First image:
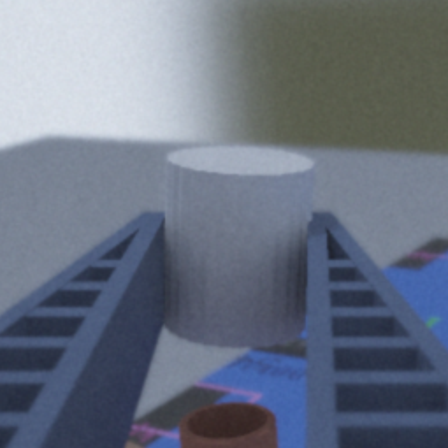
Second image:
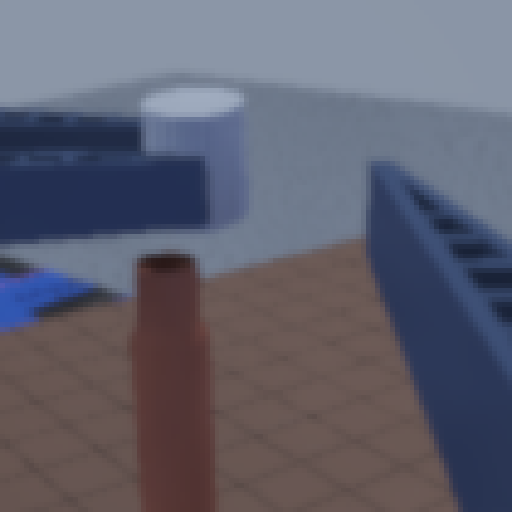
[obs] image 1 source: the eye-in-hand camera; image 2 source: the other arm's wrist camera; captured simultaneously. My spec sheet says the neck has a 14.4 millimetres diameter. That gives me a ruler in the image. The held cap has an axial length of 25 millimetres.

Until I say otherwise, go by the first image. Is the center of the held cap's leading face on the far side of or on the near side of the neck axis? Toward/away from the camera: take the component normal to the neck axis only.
far side
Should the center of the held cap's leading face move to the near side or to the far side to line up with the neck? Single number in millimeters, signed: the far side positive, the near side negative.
-8.3
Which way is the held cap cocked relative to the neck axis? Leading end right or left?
left
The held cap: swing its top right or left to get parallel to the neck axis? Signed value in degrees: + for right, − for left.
-7
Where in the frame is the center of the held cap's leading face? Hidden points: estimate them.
(234, 323)
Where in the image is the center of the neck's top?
(227, 420)
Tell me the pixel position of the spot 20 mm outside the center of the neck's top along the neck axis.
(215, 290)
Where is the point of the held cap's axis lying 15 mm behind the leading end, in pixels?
(238, 226)
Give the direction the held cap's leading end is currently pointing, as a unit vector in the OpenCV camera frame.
[-0.06, 0.96, 0.29]
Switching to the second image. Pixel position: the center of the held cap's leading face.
(199, 212)
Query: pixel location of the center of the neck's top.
(165, 261)
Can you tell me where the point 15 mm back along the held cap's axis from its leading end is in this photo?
(195, 146)
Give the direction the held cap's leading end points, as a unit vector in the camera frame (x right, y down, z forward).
[0.06, 0.91, 0.40]
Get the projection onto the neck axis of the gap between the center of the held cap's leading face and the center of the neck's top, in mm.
11.9
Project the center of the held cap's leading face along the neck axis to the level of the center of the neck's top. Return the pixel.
(201, 264)
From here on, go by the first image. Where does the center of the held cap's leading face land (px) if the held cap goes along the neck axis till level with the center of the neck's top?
(240, 397)
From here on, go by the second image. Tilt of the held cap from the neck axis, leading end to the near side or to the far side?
far side
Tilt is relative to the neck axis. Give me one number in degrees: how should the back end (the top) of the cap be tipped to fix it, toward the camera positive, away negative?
-7°
